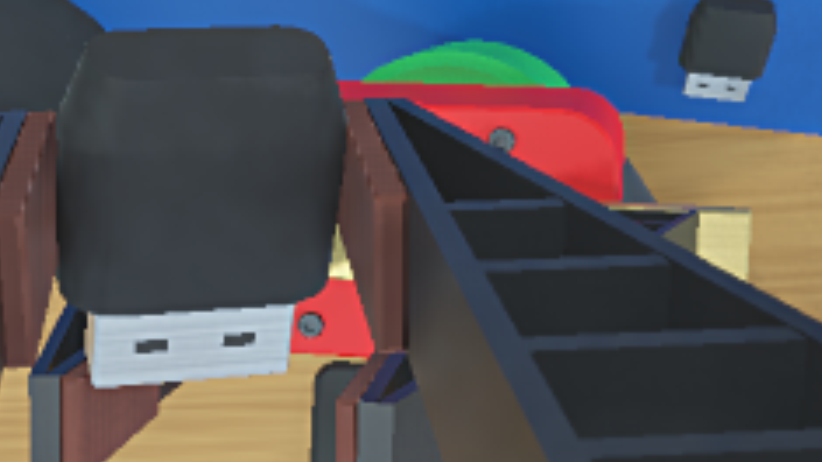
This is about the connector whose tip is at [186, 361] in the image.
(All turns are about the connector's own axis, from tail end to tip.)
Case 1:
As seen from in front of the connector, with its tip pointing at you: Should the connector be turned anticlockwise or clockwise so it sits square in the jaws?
anticlockwise
